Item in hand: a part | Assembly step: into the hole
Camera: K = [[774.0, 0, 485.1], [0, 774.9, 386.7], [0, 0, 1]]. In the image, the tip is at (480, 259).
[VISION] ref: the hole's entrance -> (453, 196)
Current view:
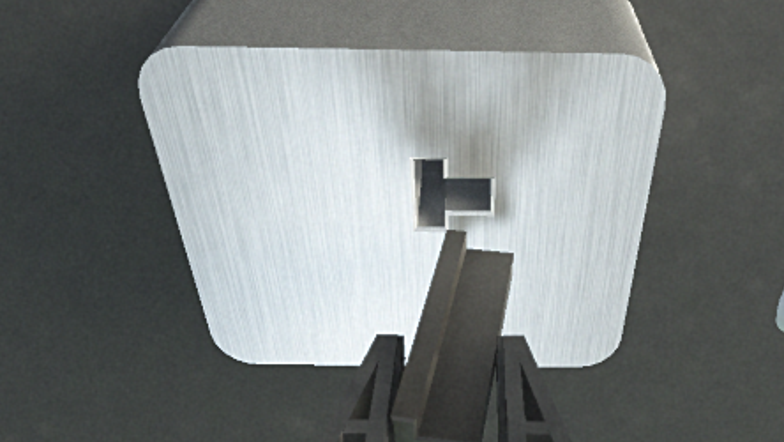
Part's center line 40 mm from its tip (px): (446, 402)
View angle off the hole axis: 31°
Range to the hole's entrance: 16.1 cm
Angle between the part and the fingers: 9°
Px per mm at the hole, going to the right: 5.0
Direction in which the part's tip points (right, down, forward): [0.14, -0.71, 0.69]
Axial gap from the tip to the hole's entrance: 8.4 mm
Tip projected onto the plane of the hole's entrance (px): (480, 235)
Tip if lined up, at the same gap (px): (452, 219)

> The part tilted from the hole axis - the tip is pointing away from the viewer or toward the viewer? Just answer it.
Toward

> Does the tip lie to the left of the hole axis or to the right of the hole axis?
Right

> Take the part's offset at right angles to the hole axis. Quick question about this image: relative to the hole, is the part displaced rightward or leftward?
It's displaced rightward.

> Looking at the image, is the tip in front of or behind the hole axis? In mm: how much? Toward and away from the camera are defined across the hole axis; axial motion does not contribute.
Behind, 9.2 mm

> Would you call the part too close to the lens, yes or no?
No

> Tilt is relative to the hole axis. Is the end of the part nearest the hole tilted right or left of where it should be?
right

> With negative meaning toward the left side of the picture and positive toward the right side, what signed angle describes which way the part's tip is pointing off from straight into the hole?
+8°
